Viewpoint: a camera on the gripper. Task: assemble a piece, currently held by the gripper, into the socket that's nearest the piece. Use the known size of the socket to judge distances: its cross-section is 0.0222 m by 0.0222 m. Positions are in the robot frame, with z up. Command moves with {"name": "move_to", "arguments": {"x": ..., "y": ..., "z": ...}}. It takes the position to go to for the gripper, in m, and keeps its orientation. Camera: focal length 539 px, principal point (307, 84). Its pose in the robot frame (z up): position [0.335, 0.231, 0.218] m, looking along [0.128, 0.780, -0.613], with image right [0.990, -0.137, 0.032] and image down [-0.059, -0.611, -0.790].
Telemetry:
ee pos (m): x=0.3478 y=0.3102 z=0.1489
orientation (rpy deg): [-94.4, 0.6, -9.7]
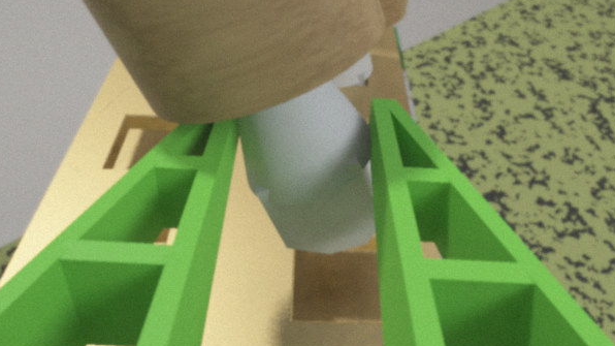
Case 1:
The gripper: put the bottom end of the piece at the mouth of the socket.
{"name": "move_to", "arguments": {"x": 0.3473, "y": 0.3081, "z": 0.1366}}

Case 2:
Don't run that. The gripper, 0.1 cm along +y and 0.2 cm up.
{"name": "move_to", "arguments": {"x": 0.3478, "y": 0.3112, "z": 0.1509}}
